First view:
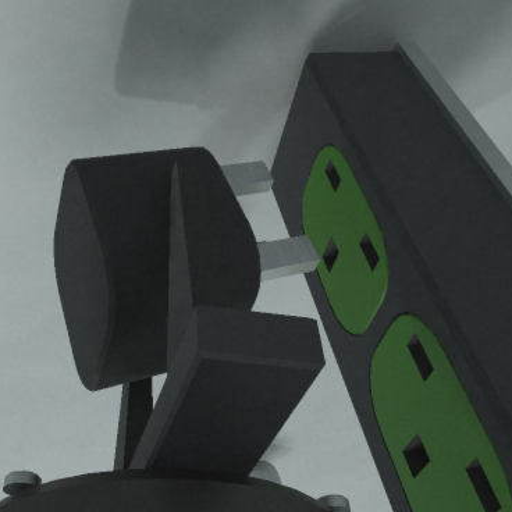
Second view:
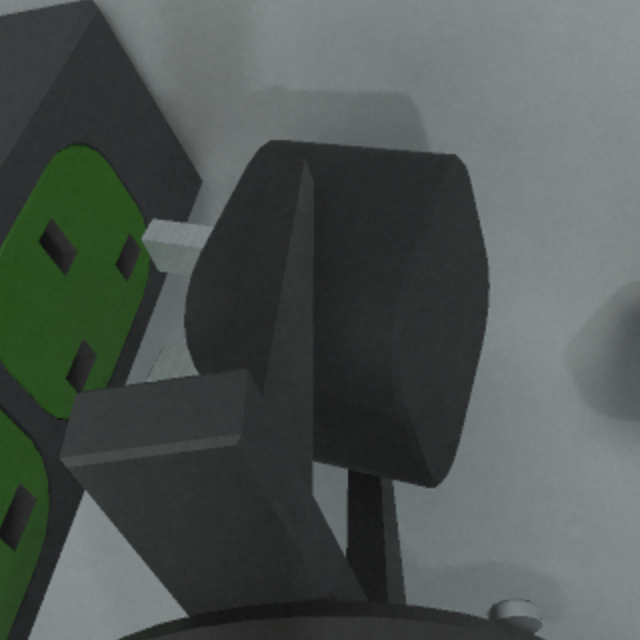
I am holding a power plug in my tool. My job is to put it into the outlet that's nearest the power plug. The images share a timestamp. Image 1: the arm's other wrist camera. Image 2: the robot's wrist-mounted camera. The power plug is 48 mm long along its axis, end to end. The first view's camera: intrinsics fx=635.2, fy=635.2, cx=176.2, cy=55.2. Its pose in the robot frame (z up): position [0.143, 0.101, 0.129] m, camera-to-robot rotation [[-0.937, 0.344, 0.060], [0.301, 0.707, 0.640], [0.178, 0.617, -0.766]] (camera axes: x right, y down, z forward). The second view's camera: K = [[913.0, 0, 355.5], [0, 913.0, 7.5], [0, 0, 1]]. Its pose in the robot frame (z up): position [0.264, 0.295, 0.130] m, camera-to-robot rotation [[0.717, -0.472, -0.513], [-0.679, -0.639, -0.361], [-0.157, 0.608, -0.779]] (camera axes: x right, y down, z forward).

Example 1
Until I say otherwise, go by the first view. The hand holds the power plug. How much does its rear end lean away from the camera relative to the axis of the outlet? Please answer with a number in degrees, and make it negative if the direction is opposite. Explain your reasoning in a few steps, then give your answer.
If it were straight, the power plug would be seen about 70° from end-on
It's seen about 60° from end-on
Its rear end leans 70 - 60 = 10° towards the camera, so its tip points away from the camera
So: -10

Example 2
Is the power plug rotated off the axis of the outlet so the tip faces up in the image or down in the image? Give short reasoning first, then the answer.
Tip at (275, 238)
30 mm back along its center line: (157, 258)
If it were straight, that would be at (150, 248)
The difference has a component of 11.1 px down in the image
At about 4.72 px/mm, that's 11.1 / 4.72 = 2.4 mm
Its rear end leans asin(2.4 / 30) = 5° that way, so its tip points up in the image
So: Up

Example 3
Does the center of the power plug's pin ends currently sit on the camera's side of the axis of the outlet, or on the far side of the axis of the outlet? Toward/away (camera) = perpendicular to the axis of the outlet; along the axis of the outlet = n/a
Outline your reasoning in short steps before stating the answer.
The first view: tip at (275, 238), outlet at (338, 236)
The second view: tip at (169, 274), outlet at (80, 275)
Let g be the gap along the axis, d the offset away from the first view's camera, and s the offset downward in the first view
s ≈ -0.8 mm
In the first view it looks 14.4 mm out along the axis: 0.9 g + 0.43 d = 14.4
In the second view it looks 0.9 mm across the axis (down is positive): -0.96 d + 0.28 s = 0.9
Solving: g = 16.6 mm, d = -1.2 mm
So: Camera's side

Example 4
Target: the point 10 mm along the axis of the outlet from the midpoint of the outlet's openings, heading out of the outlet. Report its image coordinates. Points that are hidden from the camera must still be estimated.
(300, 239)

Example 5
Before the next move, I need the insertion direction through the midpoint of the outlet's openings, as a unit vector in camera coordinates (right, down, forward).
[0.98, -0.01, 0.22]

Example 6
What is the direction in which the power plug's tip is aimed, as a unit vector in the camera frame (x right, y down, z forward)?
[0.92, -0.04, 0.40]

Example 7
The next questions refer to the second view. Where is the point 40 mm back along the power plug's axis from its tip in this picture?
(399, 309)

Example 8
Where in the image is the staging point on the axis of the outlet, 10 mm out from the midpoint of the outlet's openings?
(131, 271)

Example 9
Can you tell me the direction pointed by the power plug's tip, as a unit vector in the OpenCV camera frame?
[-0.92, -0.02, 0.38]

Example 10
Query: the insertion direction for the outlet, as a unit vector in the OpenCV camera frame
[-0.94, 0.16, 0.31]

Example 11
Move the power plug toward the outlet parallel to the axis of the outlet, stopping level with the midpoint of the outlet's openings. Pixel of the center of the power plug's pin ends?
(84, 280)

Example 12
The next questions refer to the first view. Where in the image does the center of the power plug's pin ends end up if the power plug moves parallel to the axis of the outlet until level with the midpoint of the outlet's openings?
(340, 232)
